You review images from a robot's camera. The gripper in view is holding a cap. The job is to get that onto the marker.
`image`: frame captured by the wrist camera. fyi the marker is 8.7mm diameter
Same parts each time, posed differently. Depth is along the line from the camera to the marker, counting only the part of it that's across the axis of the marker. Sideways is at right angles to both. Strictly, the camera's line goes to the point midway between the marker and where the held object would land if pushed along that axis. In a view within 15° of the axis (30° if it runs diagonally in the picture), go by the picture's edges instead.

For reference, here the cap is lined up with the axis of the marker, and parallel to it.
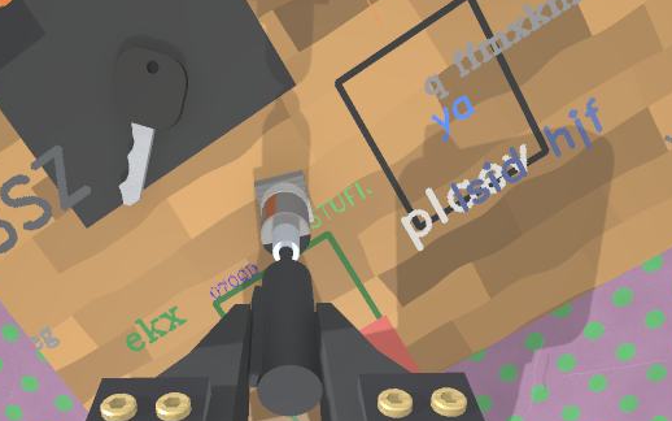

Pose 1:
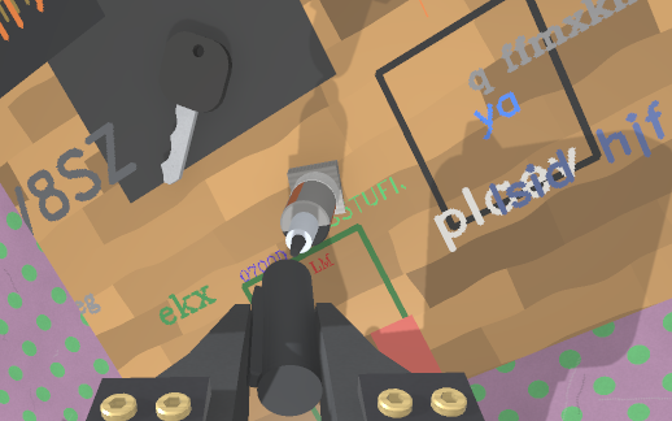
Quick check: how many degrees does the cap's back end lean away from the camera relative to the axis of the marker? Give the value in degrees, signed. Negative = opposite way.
-4

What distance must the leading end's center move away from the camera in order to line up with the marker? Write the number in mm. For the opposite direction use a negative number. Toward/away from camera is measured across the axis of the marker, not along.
-2

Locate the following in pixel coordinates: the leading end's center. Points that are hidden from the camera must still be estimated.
(286, 280)

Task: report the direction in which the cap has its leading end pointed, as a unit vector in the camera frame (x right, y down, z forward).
[-0.02, -0.55, 0.84]

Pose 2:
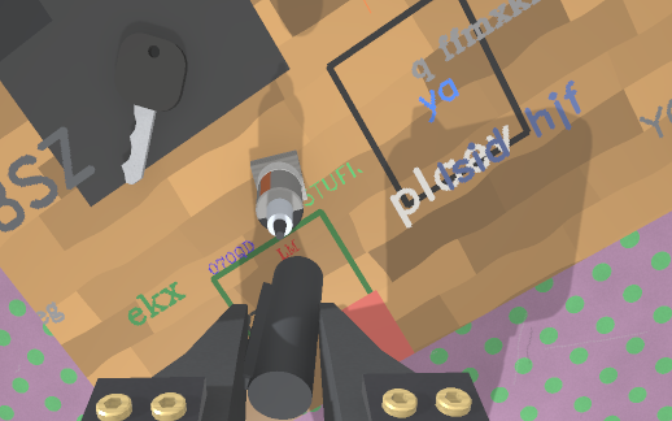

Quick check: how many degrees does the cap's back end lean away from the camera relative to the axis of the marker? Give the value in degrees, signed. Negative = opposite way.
3

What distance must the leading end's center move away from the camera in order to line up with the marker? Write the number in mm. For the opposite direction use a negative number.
-2

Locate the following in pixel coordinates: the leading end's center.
(298, 277)

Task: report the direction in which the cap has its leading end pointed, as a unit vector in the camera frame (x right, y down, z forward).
[0.09, -0.59, 0.80]

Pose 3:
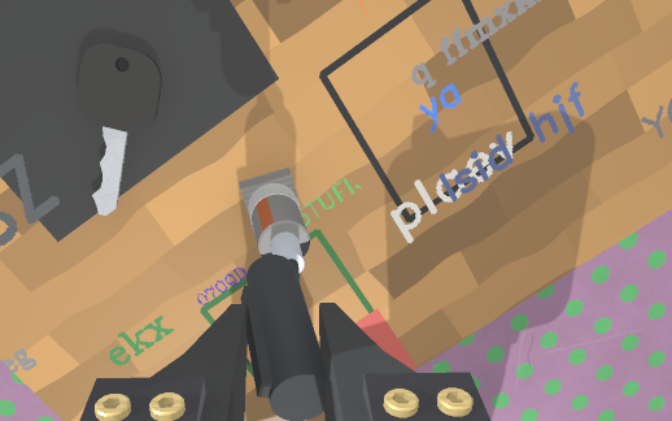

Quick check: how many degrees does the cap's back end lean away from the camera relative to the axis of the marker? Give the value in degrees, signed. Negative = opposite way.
0

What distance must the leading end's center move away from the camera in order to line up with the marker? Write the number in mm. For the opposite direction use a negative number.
4

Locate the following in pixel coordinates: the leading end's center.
(271, 275)

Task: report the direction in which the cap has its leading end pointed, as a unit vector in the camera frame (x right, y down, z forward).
[-0.16, -0.61, 0.78]

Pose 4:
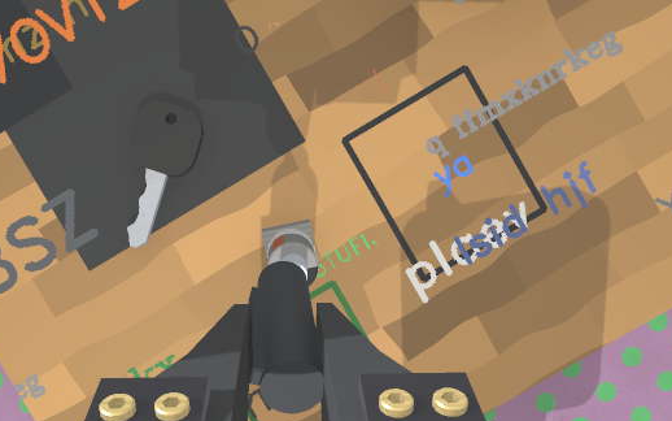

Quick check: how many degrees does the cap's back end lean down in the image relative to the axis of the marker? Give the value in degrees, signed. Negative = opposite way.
13

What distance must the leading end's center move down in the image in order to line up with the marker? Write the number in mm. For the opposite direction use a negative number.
1

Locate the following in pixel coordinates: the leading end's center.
(282, 283)

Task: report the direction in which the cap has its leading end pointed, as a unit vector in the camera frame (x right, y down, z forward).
[-0.06, -0.52, 0.85]

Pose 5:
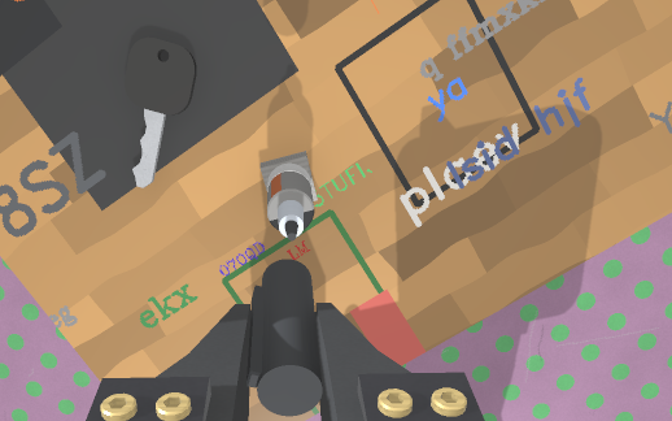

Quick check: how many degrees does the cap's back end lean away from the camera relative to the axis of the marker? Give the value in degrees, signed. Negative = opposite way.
0

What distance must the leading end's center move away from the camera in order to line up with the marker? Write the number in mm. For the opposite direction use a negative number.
-2

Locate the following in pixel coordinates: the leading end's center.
(286, 280)

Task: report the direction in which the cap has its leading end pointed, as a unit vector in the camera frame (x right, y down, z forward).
[-0.02, -0.55, 0.84]

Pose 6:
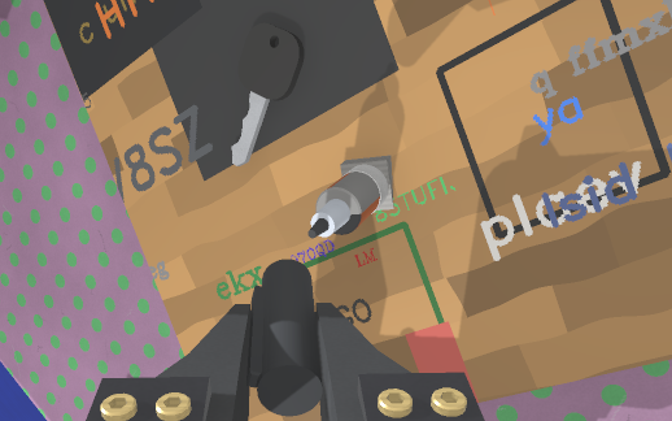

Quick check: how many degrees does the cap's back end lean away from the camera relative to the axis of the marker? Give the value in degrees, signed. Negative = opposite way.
-19

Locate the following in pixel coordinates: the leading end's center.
(286, 280)

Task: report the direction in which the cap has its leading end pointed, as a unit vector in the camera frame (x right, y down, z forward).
[-0.02, -0.55, 0.84]

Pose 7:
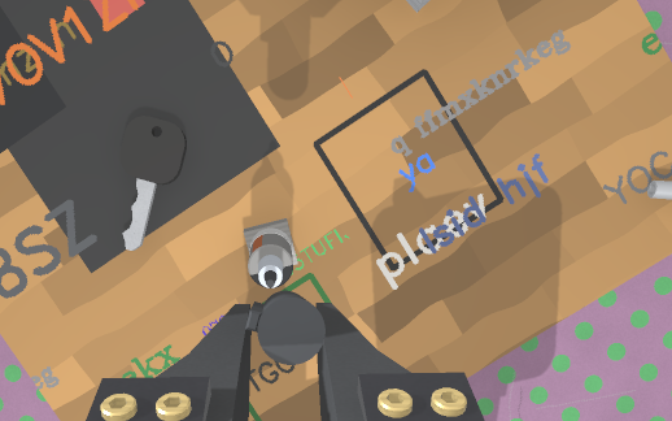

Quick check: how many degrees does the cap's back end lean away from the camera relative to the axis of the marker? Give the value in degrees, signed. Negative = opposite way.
-16

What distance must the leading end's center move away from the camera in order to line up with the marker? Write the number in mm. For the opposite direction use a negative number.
-1

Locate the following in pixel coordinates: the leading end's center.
(285, 315)

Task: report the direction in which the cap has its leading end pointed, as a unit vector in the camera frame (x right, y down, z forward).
[-0.04, -0.09, 1.00]
